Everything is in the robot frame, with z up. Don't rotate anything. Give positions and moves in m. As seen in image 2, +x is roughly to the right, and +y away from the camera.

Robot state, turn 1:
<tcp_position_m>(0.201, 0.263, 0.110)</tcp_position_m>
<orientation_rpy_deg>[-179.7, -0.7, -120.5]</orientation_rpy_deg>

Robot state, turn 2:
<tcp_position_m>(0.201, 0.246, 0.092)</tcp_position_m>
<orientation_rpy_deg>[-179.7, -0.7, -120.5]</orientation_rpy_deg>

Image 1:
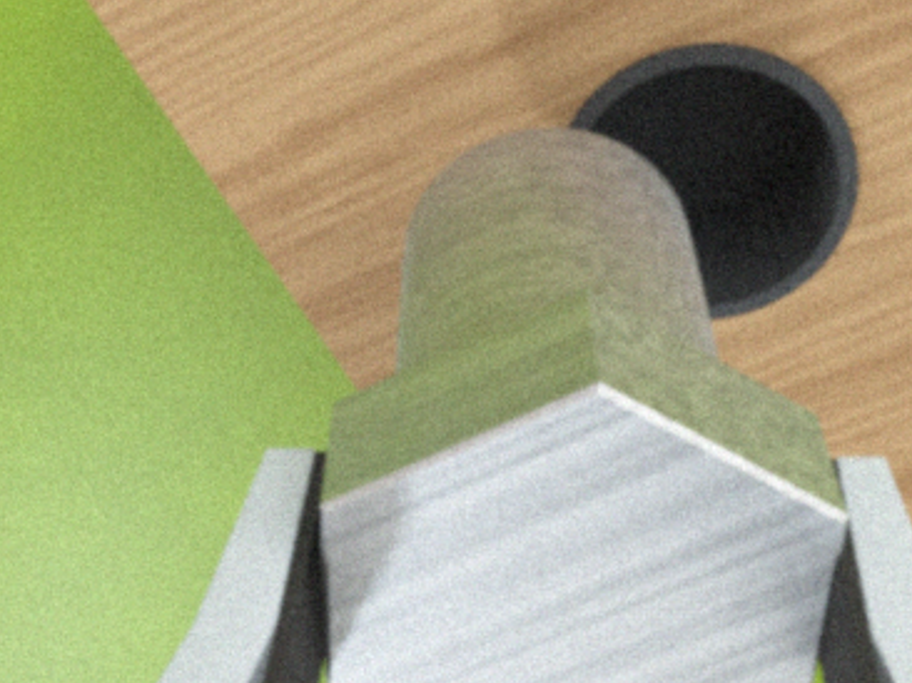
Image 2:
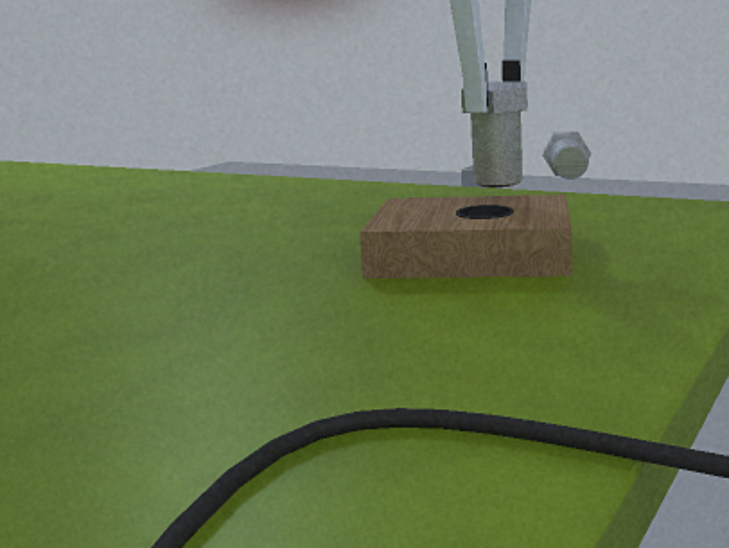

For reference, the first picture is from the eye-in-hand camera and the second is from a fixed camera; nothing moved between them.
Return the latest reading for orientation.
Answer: [-179.7, -0.7, -120.5]

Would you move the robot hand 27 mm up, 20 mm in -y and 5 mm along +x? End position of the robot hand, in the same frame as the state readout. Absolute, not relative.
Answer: (0.206, 0.226, 0.119)

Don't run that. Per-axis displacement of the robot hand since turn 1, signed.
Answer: (0.000, -0.017, -0.018)
